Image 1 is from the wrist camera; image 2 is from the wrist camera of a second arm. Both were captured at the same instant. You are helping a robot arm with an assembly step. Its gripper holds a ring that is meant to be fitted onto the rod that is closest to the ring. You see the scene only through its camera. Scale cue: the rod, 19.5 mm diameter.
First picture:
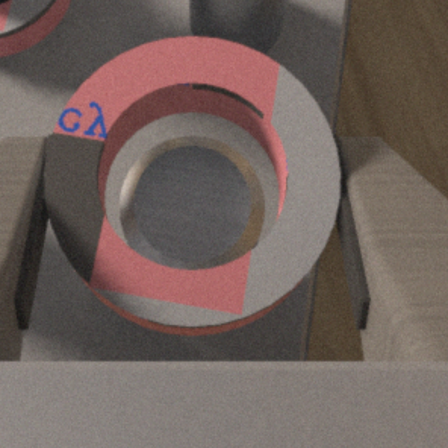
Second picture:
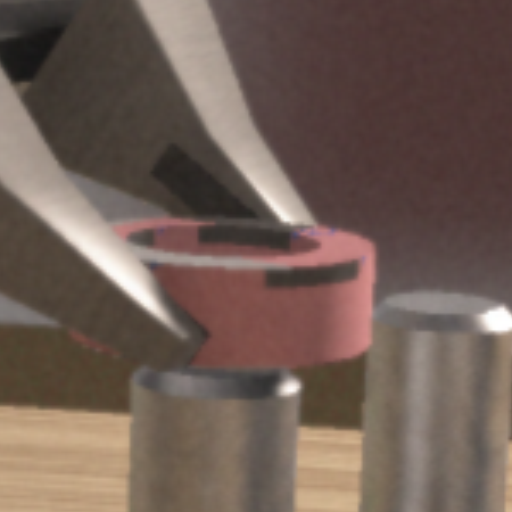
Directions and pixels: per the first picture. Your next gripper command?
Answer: It's lined up and straight, so slide it straight on.
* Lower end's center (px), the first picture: (192, 195)
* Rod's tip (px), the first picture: (192, 202)
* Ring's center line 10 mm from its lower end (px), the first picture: (192, 175)
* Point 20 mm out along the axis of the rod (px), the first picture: (192, 161)
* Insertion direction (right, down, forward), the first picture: [0.00, 0.36, 0.93]
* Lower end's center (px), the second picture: (219, 337)
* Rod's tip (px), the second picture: (216, 363)
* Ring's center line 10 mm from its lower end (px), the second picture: (222, 251)
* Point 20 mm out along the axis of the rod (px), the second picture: (223, 192)
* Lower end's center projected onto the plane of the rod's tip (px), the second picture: (218, 363)
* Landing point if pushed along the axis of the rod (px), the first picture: (192, 201)
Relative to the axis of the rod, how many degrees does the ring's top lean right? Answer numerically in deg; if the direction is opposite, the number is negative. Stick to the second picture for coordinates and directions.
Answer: 0.0
